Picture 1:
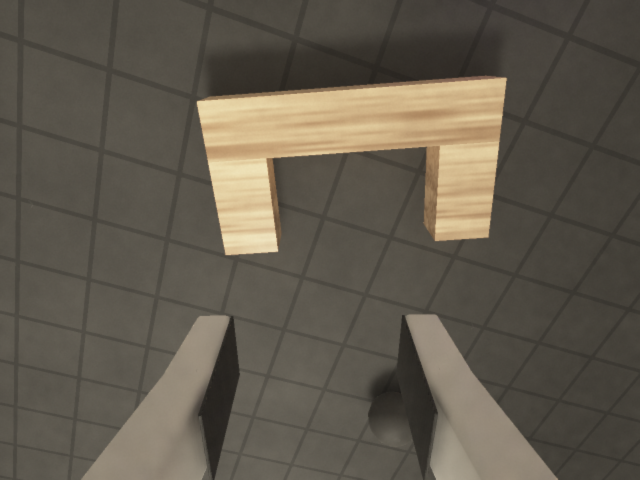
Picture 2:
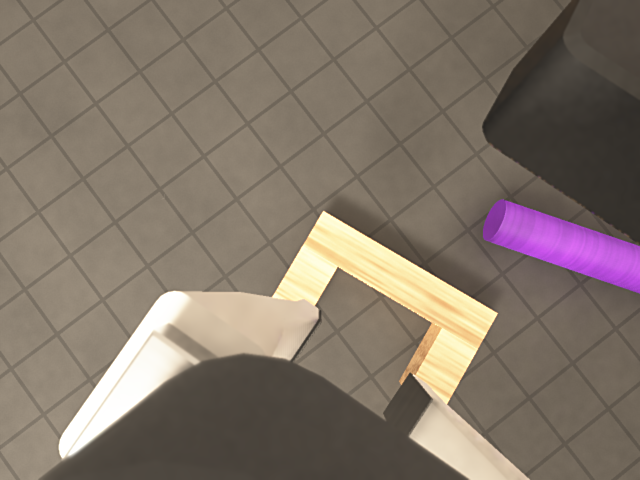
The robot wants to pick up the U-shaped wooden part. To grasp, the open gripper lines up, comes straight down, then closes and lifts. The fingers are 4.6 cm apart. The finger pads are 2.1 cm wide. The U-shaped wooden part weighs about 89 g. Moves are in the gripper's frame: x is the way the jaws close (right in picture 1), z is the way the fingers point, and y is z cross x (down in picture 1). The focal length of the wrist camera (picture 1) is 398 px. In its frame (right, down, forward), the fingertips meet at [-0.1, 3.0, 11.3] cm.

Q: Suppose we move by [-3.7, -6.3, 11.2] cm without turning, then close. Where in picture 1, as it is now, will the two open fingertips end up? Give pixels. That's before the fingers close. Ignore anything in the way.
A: [190, 84] and [287, 83]

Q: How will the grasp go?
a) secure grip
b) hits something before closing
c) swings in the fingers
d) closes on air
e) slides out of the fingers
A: b
